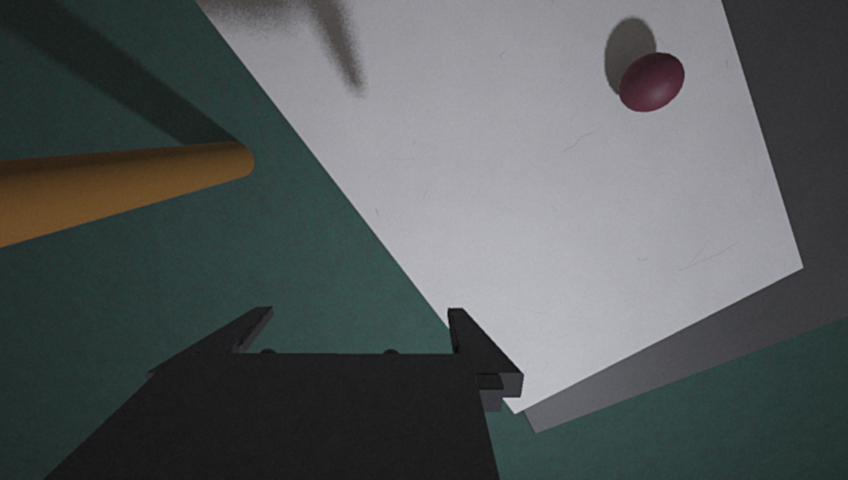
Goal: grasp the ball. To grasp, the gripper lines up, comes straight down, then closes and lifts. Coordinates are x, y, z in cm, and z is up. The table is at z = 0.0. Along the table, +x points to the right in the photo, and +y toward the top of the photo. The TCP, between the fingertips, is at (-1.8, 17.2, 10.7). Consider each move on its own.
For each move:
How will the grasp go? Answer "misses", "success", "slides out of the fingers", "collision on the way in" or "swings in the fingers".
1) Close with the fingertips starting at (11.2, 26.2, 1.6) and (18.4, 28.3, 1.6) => success
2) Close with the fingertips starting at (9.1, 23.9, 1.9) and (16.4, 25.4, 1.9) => misses
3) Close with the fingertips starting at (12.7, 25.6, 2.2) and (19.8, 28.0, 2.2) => slides out of the fingers
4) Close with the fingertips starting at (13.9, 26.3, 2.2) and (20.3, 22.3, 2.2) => collision on the way in
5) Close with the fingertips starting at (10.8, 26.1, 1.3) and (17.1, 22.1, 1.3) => misses
